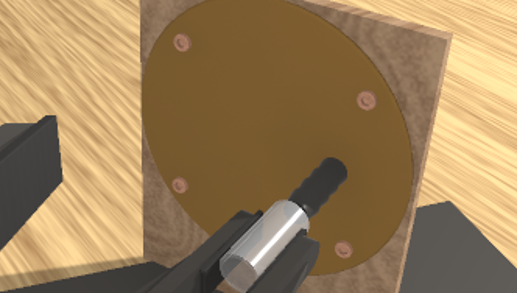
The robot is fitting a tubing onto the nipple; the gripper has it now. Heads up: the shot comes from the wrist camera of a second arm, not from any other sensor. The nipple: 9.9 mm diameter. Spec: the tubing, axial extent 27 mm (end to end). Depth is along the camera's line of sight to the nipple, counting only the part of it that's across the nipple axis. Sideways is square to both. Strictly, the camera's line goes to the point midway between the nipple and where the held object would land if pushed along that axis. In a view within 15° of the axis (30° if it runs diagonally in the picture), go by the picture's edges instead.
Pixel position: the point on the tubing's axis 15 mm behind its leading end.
[263, 247]

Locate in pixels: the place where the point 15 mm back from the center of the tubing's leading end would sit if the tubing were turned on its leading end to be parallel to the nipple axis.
[265, 245]

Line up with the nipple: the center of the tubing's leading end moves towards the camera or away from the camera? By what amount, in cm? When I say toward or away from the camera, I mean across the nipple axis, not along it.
0.01 cm towards

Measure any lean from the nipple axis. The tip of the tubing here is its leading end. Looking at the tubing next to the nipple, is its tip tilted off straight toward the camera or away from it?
Its tip is tilted off toward the camera.

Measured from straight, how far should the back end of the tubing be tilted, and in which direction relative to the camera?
4.3°, toward the camera

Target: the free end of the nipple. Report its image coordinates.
[295, 212]

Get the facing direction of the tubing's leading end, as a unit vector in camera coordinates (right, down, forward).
[0.48, -0.45, 0.76]

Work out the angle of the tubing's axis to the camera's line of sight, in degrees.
47.3

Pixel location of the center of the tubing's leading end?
[290, 217]

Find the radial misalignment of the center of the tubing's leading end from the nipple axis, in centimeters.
0.01
